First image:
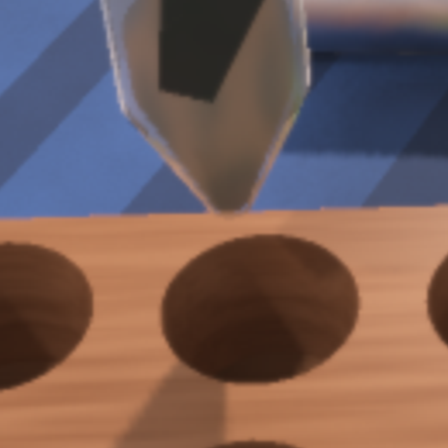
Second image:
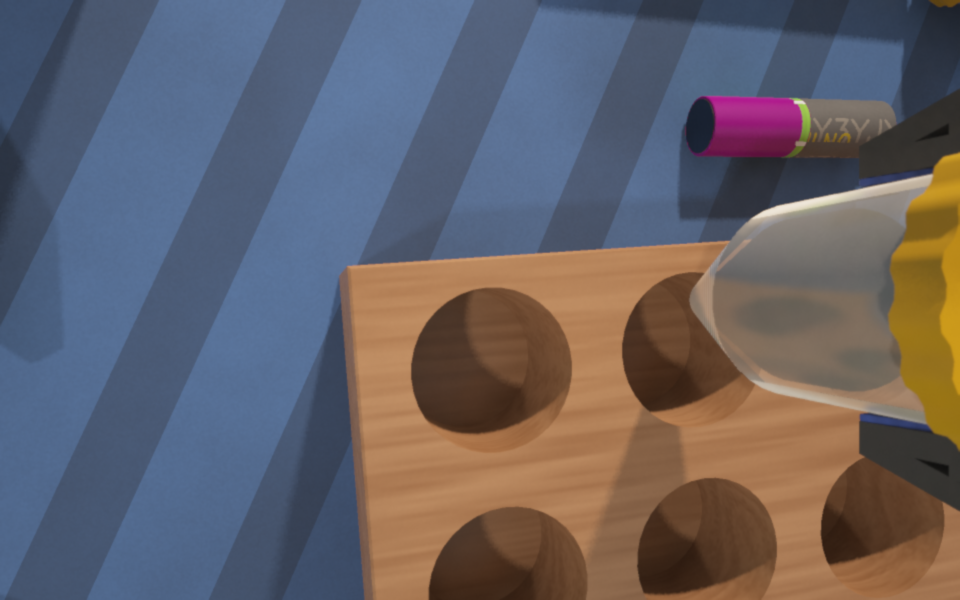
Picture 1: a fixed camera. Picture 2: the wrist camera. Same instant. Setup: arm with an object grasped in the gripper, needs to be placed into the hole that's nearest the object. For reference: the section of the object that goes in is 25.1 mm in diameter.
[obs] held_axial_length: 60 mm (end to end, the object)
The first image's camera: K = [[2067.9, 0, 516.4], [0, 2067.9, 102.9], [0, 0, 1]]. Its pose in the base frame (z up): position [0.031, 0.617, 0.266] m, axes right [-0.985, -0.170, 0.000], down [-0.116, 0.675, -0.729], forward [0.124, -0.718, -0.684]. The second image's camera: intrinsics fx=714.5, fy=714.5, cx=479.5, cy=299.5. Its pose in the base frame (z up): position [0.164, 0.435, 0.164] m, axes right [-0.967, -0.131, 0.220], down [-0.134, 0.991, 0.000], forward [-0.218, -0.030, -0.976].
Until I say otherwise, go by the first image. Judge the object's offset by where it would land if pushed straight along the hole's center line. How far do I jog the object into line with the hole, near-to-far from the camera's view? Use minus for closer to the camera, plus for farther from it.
-9.6 mm
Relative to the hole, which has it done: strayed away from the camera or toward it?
away
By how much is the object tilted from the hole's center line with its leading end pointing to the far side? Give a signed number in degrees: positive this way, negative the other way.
0
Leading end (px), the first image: (230, 202)
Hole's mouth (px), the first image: (260, 306)
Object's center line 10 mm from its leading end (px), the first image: (223, 150)
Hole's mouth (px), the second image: (694, 349)
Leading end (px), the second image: (707, 299)
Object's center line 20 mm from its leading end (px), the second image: (786, 299)
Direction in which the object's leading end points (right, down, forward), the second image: [-0.22, 0.00, 0.98]
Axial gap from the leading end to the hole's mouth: 11.6 mm
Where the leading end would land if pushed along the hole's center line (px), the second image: (672, 299)
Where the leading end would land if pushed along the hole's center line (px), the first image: (238, 259)
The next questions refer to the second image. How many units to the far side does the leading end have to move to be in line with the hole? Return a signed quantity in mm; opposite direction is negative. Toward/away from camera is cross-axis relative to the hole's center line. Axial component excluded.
+4.8
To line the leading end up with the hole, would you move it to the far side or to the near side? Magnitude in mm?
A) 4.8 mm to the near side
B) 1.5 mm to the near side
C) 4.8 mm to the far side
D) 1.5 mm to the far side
C
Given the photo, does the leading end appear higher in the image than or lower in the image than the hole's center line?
Higher
